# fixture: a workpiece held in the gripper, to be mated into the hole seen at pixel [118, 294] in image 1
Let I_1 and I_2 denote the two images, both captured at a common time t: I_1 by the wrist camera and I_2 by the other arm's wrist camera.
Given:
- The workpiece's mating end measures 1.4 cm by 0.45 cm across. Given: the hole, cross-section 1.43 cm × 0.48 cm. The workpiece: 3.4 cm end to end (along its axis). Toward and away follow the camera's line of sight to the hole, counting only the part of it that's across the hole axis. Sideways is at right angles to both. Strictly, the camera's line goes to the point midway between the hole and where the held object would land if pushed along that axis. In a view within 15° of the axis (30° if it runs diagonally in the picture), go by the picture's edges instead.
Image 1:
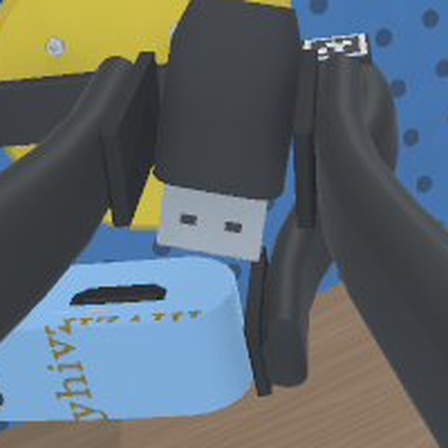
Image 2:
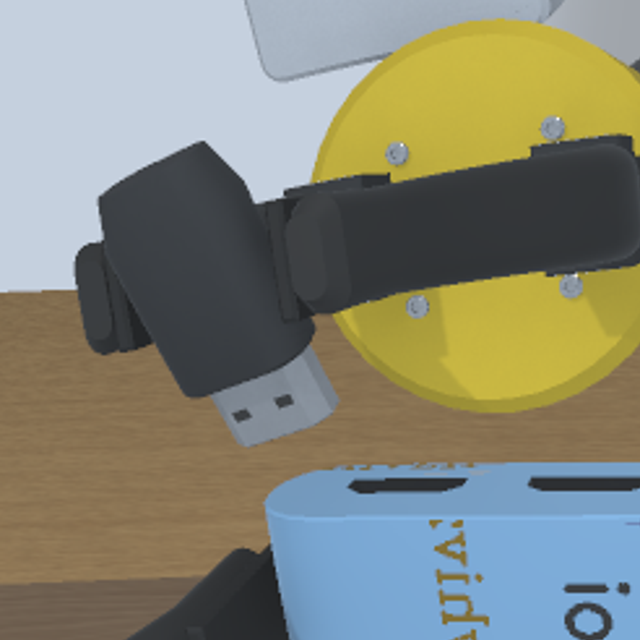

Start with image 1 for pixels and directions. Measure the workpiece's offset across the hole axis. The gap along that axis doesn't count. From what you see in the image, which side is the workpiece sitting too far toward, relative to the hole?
The right

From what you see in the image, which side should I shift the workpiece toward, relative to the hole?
The left

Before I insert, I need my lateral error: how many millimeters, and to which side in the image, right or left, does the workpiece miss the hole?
13.9 mm, right

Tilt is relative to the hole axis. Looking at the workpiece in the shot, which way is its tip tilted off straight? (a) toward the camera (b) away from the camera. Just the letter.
a

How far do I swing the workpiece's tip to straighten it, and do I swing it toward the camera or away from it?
11°, away from the camera

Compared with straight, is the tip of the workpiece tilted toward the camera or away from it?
The tip is tilted 11° toward the camera.

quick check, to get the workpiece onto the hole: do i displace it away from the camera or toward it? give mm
away from the camera, 5.1 mm

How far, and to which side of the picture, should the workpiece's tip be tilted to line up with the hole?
19° to the right
